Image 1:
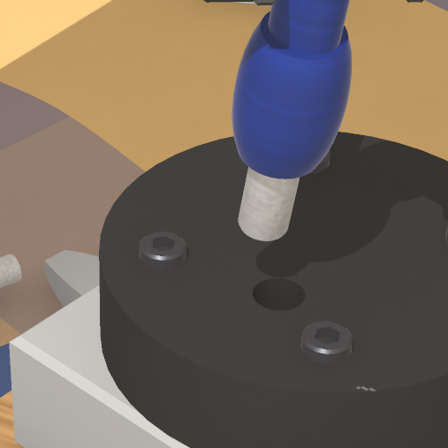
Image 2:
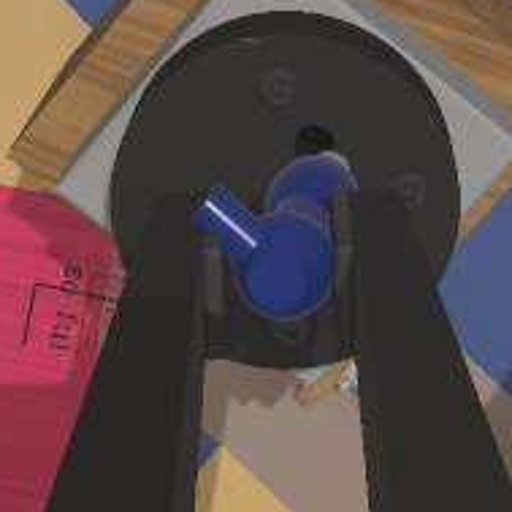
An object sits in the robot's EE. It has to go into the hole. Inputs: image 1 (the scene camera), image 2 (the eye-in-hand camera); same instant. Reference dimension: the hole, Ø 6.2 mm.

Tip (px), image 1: (262, 224)
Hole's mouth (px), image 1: (278, 294)
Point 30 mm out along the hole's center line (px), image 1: (293, 76)
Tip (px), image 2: (329, 170)
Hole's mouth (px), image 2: (314, 145)
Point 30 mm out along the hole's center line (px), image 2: (310, 227)
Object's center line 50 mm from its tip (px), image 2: (277, 279)
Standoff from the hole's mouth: 10.1 mm
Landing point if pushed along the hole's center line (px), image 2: (330, 145)
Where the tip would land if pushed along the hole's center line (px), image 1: (258, 292)

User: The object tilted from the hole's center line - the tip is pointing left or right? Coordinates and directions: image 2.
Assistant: Right

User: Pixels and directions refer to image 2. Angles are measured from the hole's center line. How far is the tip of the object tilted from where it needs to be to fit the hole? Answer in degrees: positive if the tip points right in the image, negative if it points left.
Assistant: +6°

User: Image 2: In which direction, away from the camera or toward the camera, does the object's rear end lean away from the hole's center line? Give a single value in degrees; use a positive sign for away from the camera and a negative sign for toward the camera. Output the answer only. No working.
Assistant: -8

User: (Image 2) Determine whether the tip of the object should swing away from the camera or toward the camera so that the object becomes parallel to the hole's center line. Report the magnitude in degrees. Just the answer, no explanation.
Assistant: Toward, 8°

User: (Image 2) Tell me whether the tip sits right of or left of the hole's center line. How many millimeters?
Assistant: Right, 2.4 mm

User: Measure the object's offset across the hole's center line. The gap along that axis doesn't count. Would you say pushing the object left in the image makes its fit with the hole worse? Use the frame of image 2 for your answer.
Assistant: No

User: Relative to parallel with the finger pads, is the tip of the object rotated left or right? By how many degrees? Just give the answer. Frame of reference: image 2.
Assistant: Right, 9°

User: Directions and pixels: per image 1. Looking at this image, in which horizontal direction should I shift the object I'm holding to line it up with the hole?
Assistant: To the right.

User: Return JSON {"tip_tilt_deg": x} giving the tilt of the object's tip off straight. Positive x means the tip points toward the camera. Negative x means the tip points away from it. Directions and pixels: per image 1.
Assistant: {"tip_tilt_deg": -8}
